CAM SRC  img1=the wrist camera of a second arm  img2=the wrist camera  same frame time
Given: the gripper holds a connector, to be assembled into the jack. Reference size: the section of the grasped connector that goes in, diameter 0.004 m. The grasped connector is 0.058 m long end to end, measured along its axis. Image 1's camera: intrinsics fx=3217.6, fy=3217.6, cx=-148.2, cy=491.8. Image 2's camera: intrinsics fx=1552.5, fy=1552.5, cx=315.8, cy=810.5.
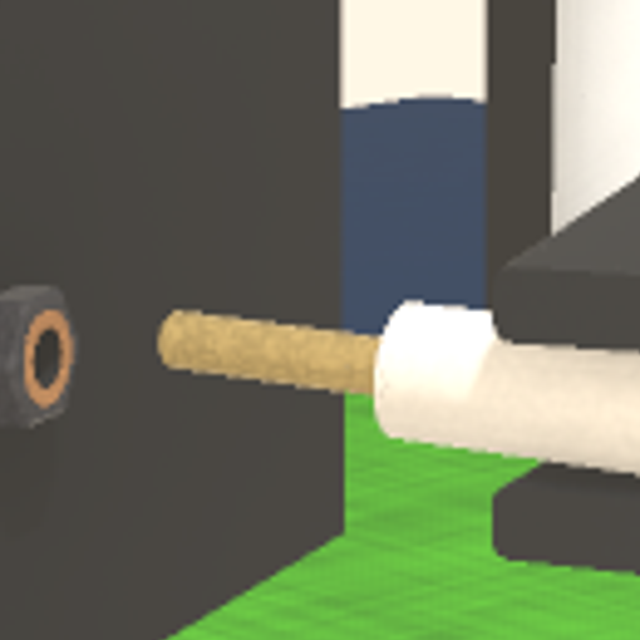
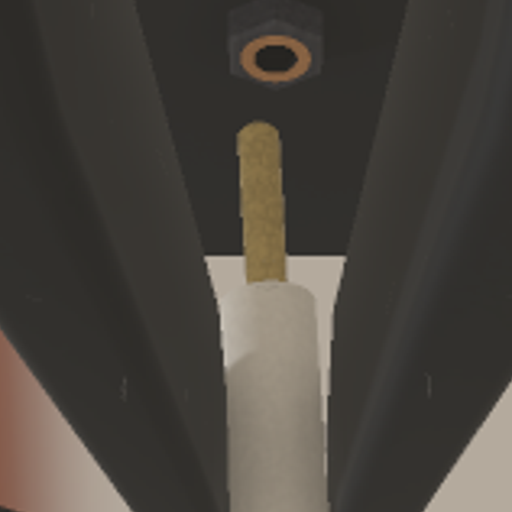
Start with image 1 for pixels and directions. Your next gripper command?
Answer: Tilt the connector's back end 3° up in the image, pivoting on its tip. Shift the connector 2.1 mm down in the image and 1.0 mm closer to the camera. Then slide it straight in.
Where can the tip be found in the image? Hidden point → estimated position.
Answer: (167, 338)
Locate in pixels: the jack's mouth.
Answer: (47, 357)
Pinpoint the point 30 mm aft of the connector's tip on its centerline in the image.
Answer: (572, 393)
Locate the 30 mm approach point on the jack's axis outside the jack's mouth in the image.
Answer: (443, 392)
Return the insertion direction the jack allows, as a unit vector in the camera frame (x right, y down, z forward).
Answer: [-0.84, -0.10, 0.53]
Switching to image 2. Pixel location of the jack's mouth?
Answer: (275, 58)
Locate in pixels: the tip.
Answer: (258, 130)
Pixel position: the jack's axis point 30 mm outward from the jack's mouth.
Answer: (279, 339)
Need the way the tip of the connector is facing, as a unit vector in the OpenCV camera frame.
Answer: [-0.06, -0.99, 0.15]
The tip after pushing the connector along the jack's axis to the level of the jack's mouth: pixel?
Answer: (257, 49)
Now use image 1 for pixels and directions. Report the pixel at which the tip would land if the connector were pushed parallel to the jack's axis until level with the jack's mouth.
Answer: (56, 329)
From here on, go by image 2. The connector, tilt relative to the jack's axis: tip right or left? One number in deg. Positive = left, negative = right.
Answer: 2
